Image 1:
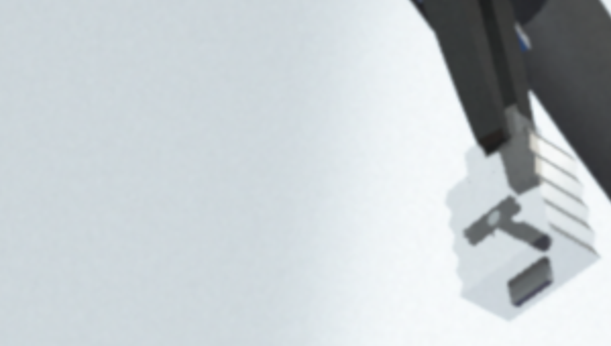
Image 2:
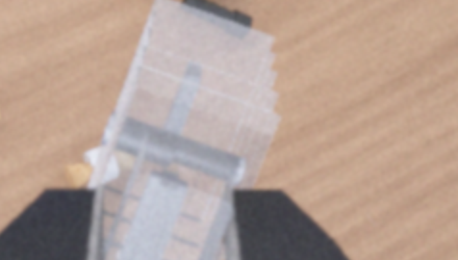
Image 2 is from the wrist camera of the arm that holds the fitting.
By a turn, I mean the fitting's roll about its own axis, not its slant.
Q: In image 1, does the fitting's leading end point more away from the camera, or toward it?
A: toward
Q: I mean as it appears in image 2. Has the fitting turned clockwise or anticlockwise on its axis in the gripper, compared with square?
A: clockwise
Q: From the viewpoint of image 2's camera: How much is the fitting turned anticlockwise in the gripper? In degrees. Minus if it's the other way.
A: -19
